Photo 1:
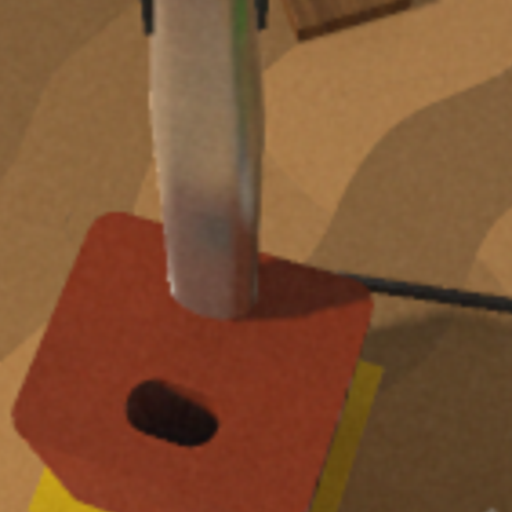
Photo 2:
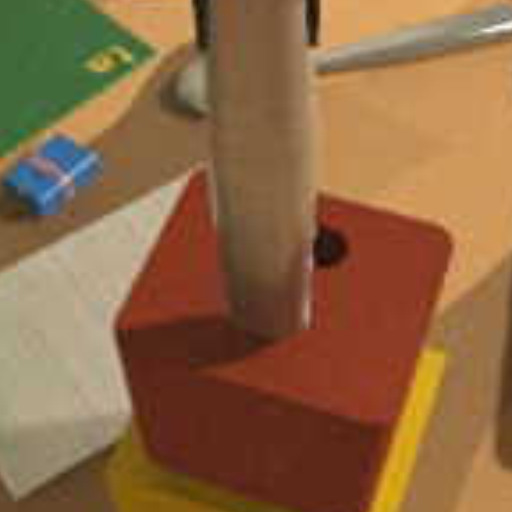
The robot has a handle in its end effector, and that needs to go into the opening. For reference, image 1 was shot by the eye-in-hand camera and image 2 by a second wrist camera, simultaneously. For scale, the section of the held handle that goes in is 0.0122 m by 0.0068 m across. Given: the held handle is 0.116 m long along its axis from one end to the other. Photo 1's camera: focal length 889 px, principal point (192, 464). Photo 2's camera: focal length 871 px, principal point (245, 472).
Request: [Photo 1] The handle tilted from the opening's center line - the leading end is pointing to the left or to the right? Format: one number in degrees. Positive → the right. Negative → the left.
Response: -2
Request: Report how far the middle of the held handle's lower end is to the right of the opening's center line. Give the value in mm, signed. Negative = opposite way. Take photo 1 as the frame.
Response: 8.3
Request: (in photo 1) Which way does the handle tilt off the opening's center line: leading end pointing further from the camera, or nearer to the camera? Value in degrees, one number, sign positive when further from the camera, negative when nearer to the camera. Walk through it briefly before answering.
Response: Leading end at (214, 305)
30 mm back along its center line: (209, 162)
If it were straight, that would be at (202, 184)
The difference has a component of 20.7 px further from the camera
At about 7.99 px/mm, that's 20.7 / 7.99 = 2.6 mm
Its tail end leans asin(2.6 / 30) = 5° that way, so its leading end points nearer to the camera
Answer: -5
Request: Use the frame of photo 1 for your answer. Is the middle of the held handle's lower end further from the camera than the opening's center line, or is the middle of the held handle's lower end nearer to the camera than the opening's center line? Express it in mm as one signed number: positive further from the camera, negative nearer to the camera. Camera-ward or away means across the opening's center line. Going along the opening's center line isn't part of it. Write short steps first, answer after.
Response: Photo 1: leading end at (214, 305), opening at (172, 412)
Photo 2: leading end at (267, 324), opening at (305, 242)
Let g be the gap along the axis, d the offset away from photo 1's camera, and s the offset to the right in photo 1
s ≈ 8.3 mm
In photo 1 it looks 13.0 mm out along the axis: 0.33 g + 0.94 d - 0.09 s = 13.0
In photo 2 it looks -11.8 mm out along the axis: 0.66 g - 0.73 d - 0.18 s = -11.8
Solving: g = 0.4 mm, d = 14.5 mm
Answer: 14.5
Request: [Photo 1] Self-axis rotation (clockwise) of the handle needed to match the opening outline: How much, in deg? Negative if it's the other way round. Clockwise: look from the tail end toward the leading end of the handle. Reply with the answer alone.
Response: 4
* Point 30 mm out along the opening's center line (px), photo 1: (147, 320)
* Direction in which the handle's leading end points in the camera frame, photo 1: [0.04, 0.36, 0.93]
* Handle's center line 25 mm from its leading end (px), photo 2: (263, 215)
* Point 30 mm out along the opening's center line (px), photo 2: (317, 74)
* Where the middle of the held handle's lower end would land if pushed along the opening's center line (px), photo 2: (267, 327)
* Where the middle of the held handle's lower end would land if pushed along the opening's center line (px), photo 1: (214, 307)
